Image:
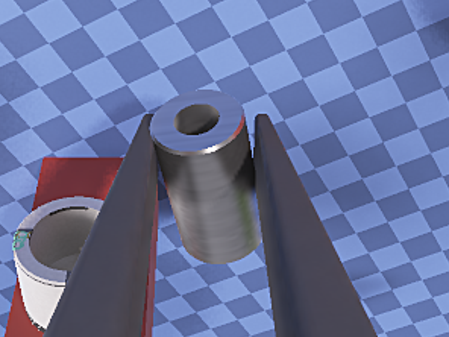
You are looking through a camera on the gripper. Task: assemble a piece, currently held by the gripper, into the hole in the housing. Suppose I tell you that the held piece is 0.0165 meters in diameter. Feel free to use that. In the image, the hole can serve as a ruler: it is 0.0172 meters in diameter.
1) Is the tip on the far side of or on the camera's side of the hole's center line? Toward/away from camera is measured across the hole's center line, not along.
Camera's side
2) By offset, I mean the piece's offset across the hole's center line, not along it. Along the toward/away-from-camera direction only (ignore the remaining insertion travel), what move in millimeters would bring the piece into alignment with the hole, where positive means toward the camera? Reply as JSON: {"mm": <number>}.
{"mm": -5.7}
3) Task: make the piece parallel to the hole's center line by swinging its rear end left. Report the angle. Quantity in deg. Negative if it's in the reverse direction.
-10
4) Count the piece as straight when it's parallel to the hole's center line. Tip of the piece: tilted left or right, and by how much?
Right by 10°
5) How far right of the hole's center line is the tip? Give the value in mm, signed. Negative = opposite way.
29.5
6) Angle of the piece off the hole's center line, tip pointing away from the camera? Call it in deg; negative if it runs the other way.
1
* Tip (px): (222, 230)
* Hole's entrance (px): (72, 237)
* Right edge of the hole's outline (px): (115, 234)
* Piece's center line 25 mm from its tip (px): (200, 136)
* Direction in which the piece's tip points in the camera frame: [0.17, 0.74, 0.65]
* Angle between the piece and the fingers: 70°
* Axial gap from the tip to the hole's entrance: 5.2 mm
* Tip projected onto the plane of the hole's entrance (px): (222, 248)
